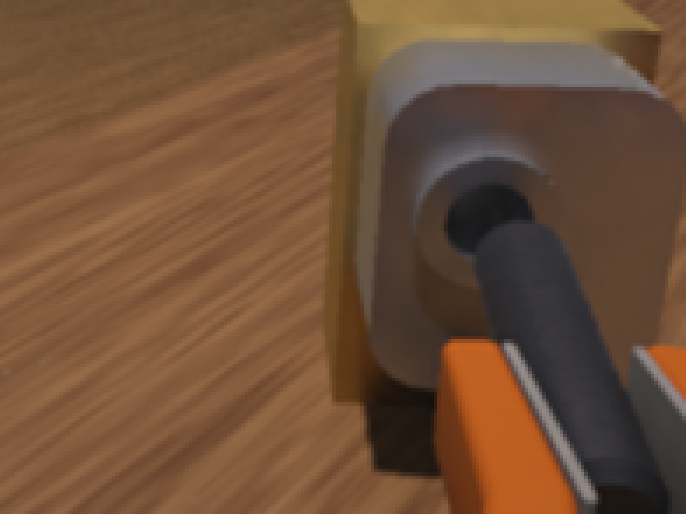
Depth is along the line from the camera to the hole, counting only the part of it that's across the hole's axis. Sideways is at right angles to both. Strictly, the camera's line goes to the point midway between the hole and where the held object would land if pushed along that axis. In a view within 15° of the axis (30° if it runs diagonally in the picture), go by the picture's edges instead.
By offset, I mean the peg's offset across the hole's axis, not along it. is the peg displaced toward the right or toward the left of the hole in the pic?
toward the right
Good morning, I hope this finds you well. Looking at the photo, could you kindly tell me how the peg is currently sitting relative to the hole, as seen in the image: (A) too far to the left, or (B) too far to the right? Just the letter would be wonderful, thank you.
B
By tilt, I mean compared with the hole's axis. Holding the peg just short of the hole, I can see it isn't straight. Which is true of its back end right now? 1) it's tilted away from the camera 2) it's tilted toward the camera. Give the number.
1
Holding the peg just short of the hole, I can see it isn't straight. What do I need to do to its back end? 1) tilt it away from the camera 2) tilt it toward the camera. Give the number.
2
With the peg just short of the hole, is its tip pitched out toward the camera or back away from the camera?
Out toward the camera
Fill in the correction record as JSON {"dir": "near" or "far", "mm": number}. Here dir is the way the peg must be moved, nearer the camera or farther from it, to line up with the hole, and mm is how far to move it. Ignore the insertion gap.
{"dir": "near", "mm": 1}
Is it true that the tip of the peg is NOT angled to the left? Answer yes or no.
yes
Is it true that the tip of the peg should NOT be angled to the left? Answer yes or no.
no
